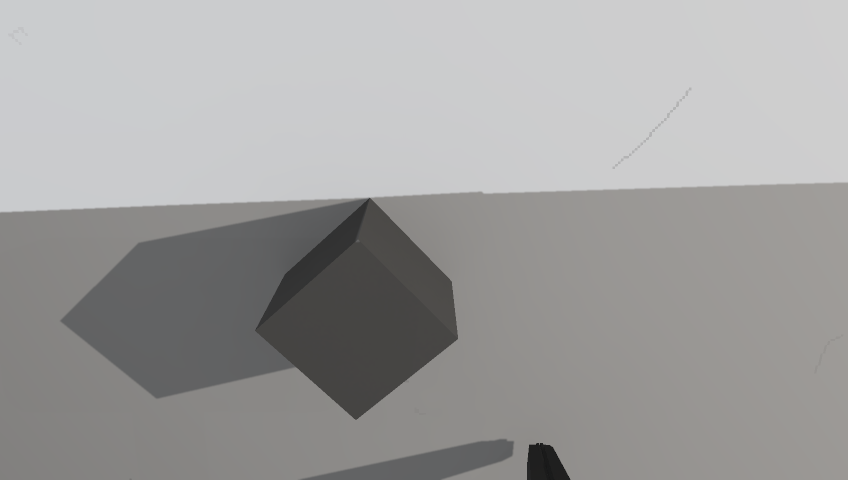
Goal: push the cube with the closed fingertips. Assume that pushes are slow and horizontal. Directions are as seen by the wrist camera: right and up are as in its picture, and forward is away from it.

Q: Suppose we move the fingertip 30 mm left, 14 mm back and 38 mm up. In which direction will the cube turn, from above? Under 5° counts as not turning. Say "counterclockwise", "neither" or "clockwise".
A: counterclockwise

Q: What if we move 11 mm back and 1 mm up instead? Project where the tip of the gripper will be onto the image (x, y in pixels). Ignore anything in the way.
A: (547, 463)
